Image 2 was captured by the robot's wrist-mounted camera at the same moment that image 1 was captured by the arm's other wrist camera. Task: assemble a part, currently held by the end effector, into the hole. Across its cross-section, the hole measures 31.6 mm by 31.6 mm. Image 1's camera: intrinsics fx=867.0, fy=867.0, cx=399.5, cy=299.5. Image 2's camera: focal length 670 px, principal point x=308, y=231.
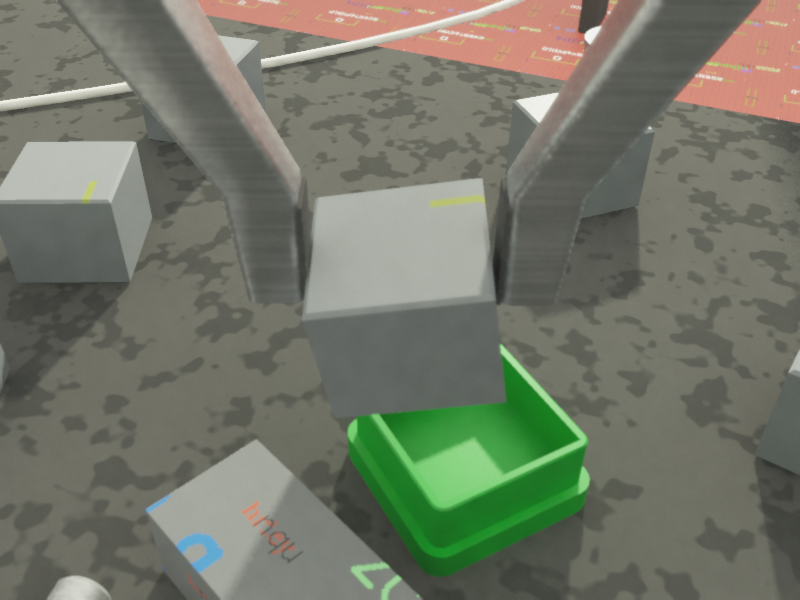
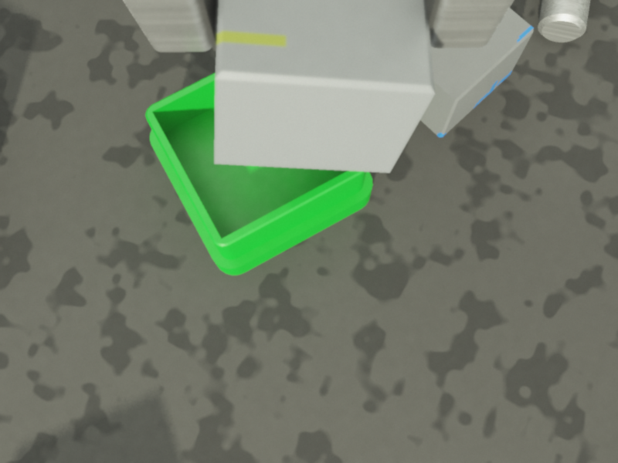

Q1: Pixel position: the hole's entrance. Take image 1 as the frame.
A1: x=468, y=415
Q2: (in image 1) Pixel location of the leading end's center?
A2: x=418, y=348
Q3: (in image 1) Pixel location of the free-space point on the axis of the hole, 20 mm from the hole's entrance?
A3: x=475, y=342
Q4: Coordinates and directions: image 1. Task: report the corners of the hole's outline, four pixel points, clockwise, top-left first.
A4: x=362, y=391, x=491, y=342, x=580, y=439, x=441, y=503
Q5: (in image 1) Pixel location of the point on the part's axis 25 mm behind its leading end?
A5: x=398, y=249
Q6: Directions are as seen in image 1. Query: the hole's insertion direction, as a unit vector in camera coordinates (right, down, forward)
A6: [-0.01, 0.76, 0.65]
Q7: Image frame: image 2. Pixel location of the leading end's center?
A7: x=302, y=94
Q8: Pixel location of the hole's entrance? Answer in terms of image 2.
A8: x=254, y=137
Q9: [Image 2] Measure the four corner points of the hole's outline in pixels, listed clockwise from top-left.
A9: x=152, y=111, x=284, y=44, x=359, y=164, x=221, y=238
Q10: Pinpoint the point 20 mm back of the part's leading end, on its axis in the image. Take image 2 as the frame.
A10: x=319, y=23
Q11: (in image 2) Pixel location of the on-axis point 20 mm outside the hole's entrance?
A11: x=243, y=92
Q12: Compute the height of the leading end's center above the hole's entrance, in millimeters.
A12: 18.5 mm
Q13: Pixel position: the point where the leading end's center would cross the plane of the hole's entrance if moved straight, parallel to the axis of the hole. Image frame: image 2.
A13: x=305, y=136
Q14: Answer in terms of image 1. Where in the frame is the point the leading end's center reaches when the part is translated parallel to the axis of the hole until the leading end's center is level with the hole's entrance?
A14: x=416, y=415
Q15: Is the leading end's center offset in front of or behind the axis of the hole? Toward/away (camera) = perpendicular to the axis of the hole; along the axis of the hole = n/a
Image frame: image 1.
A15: In front
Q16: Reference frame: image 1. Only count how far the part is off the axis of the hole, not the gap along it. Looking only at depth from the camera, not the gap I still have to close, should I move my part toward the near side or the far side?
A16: Toward the far side.
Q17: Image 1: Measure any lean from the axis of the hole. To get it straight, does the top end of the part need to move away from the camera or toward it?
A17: Away
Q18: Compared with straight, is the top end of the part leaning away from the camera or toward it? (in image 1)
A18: Toward
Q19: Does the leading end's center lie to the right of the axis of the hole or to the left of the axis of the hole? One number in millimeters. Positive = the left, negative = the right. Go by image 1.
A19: 10.4
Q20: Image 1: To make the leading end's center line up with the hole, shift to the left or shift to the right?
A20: Right
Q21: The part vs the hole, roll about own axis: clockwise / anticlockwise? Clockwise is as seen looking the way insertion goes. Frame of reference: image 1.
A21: Clockwise
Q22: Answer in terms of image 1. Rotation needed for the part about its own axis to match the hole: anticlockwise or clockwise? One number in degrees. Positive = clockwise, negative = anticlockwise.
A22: -29.0
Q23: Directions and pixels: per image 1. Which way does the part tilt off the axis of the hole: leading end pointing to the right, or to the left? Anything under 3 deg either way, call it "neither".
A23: Right
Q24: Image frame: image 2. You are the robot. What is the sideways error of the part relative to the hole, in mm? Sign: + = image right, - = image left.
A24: +10.4 mm
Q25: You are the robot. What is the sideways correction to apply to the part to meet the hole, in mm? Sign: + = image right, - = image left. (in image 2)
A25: -10.4 mm
